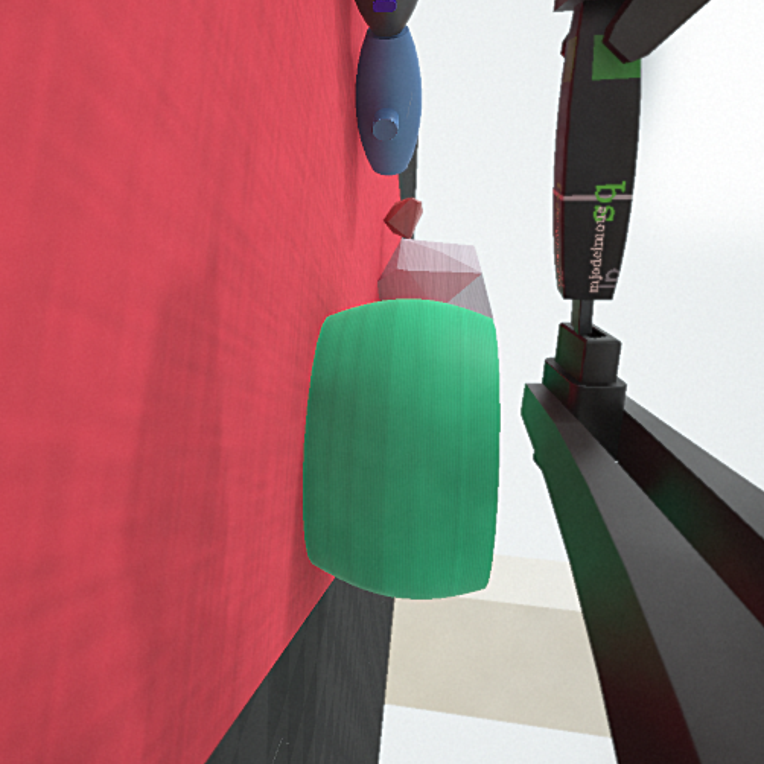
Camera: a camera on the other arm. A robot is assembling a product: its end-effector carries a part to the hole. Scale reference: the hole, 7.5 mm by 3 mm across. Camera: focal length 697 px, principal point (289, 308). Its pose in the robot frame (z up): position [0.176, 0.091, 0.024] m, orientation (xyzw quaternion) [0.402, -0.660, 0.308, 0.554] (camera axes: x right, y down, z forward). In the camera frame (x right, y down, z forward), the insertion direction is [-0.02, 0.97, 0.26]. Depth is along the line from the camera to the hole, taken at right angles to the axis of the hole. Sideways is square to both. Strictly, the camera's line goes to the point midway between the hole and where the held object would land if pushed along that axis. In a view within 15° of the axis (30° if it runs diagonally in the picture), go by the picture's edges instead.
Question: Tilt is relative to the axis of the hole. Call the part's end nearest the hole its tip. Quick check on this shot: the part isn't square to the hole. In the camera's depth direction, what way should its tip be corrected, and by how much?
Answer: Toward the camera, 2.4°

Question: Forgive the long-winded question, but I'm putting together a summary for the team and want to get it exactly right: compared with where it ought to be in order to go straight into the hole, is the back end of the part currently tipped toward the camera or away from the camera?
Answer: Toward

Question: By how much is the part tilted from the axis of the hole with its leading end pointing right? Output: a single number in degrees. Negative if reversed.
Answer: 3.1

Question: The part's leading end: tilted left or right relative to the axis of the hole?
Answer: right

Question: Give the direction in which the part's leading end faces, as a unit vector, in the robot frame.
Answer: [-0.97, 0.22, 0.03]

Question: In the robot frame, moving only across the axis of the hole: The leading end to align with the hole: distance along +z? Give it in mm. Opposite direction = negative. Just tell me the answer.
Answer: 1.3

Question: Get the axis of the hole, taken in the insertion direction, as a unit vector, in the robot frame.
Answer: [-0.97, 0.25, -0.03]

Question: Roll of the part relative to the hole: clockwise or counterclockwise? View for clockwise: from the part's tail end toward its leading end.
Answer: clockwise

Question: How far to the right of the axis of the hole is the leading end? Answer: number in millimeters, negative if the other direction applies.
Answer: -1.2

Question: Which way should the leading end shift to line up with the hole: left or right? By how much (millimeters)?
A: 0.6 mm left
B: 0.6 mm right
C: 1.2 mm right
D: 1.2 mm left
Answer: C

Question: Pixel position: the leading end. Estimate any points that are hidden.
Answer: (581, 328)

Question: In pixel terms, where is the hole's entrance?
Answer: (589, 330)

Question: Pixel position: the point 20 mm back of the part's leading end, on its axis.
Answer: (590, 196)

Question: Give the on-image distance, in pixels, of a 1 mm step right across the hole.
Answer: 7.2

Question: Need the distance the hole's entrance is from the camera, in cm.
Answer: 11.5 cm

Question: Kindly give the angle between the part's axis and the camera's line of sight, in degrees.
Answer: 72.6

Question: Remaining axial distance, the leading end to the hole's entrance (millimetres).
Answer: 0.3 mm

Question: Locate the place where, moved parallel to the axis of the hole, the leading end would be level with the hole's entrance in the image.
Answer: (581, 330)

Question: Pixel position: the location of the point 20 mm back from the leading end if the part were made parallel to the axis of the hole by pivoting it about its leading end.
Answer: (598, 196)

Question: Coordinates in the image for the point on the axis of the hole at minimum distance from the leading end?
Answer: (589, 328)
